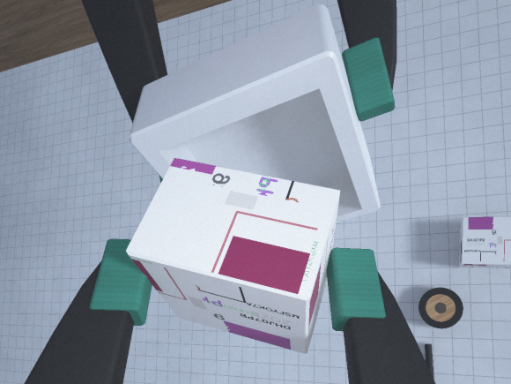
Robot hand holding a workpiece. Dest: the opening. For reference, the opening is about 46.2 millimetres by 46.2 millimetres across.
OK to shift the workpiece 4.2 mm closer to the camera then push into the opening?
Not yet. That move goes the wrong way. Swing the workpiece's rear end 18° right and 8° closer to the camera, pivoting on its leading end. Roll it 20° counterclockwise, as seen from its rear end. Shift the workpiece 4.2 mm farther from the camera. Then guide it straight in.
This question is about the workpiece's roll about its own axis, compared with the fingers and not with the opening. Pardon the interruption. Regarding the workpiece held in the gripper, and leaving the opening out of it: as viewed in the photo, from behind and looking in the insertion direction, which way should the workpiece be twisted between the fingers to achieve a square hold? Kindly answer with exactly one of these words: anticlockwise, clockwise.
clockwise
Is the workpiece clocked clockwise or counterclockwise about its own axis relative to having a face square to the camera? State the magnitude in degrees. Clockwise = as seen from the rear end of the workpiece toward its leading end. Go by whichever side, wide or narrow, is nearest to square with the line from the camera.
16° counterclockwise
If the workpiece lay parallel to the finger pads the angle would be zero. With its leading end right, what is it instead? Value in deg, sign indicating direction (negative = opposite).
+17
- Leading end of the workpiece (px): (262,220)
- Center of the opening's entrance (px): (269,182)
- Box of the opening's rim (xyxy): [159, 88, 362, 244]
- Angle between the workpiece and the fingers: 19°
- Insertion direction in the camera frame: [0.00, -0.83, 0.55]
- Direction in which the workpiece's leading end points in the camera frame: [0.30, -0.86, 0.41]
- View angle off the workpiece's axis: 59°
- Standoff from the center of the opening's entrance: 18.4 mm
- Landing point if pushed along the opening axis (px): (262,172)
